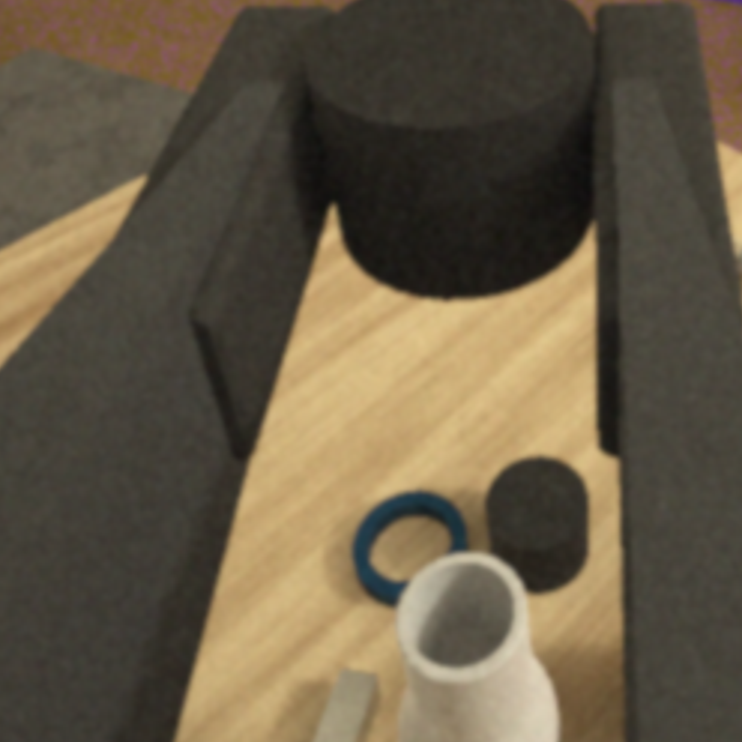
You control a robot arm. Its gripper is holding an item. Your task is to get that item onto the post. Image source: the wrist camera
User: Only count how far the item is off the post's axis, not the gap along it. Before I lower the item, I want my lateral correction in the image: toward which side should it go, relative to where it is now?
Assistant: The left.

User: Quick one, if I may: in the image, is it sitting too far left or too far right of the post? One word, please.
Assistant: right

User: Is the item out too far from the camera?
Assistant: No
